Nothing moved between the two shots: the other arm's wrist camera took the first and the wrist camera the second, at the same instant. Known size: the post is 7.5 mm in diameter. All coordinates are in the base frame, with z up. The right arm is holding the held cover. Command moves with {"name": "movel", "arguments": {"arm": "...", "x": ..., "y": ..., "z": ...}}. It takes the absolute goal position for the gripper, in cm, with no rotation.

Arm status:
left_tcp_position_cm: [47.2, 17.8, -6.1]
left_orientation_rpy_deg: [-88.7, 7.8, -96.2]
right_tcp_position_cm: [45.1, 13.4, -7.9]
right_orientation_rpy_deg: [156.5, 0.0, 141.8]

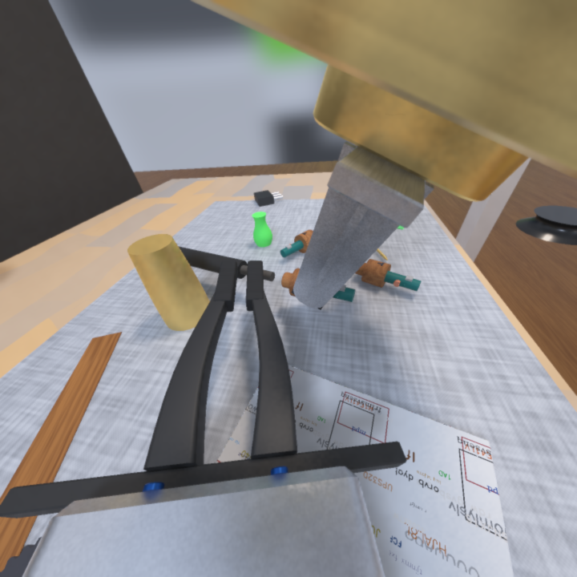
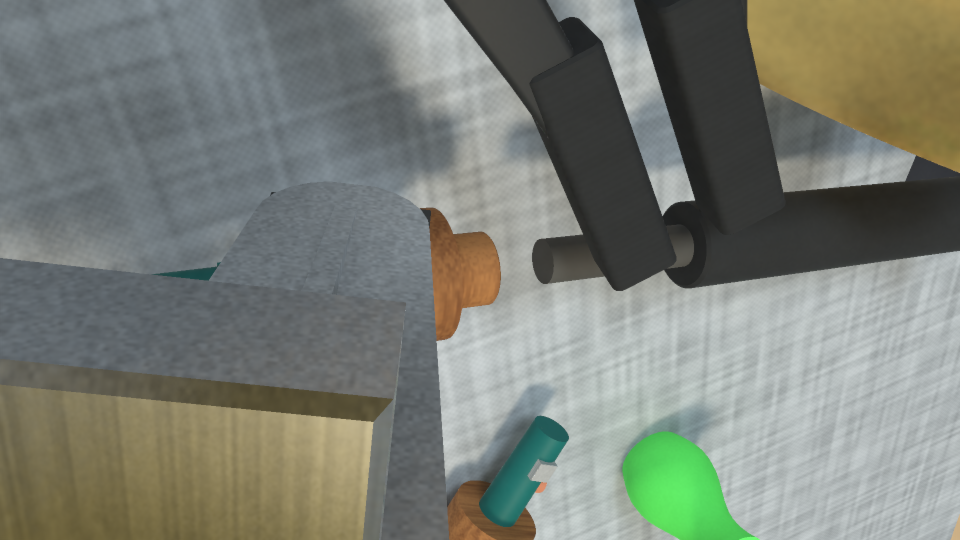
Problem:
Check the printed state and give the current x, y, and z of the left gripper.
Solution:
[47.2, 17.8, -6.1]

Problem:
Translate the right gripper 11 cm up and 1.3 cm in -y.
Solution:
{"name": "movel", "arguments": {"arm": "right", "x": 45.1, "y": 12.1, "z": 3.1}}
